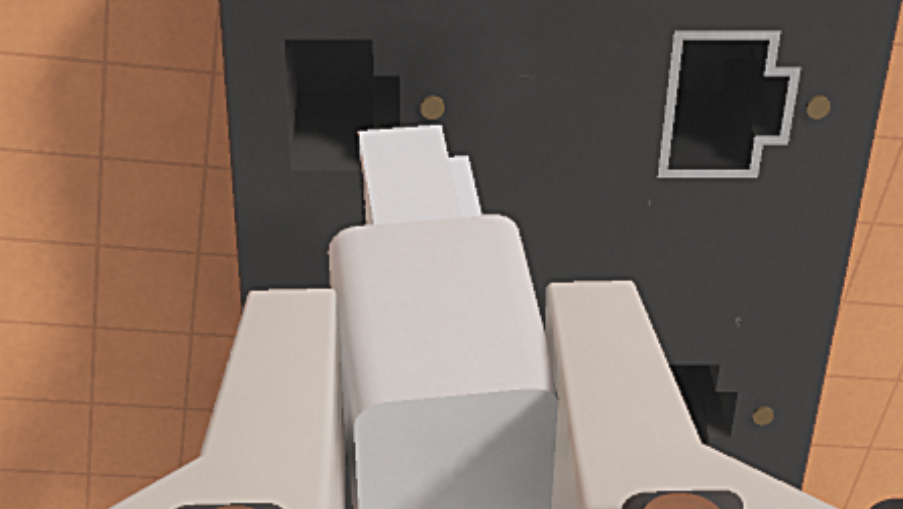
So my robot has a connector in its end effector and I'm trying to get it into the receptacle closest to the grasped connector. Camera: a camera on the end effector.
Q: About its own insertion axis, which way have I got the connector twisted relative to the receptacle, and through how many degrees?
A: Counterclockwise, through 2 degrees.
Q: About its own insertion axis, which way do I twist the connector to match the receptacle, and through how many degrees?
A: Clockwise, through 2 degrees.
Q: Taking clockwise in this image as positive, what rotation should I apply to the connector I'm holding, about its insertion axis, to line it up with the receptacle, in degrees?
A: +2°
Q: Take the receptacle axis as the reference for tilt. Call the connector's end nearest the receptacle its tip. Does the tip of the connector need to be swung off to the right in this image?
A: Yes.
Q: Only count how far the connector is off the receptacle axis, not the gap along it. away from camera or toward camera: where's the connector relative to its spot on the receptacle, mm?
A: away from camera, 3 mm
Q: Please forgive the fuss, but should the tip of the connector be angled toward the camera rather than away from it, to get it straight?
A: No
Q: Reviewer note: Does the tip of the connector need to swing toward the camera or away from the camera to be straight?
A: The tip needs to swing 8° away from the camera.
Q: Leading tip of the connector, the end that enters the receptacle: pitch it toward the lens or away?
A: Away
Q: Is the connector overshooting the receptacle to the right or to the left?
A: right
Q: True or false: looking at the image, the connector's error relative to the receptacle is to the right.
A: True
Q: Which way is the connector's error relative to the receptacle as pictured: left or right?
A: Right
